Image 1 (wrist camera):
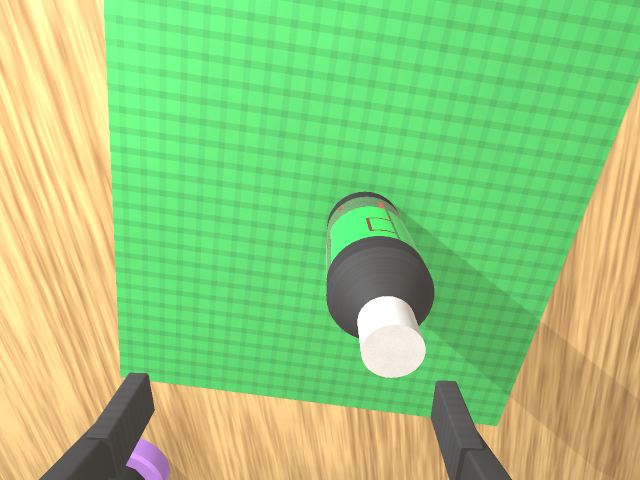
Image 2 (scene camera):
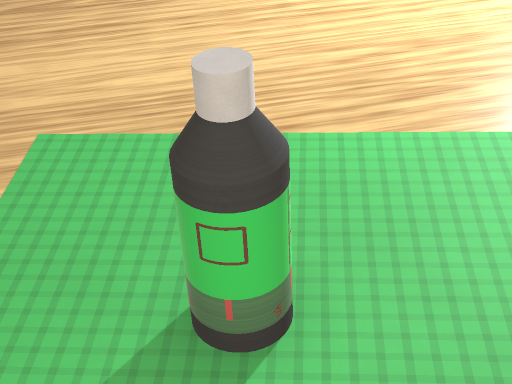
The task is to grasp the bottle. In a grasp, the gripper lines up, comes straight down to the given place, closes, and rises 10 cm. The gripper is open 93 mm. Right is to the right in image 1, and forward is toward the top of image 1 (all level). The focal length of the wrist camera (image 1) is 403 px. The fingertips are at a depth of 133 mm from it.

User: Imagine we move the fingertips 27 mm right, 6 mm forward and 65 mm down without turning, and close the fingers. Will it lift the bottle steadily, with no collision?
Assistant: No.
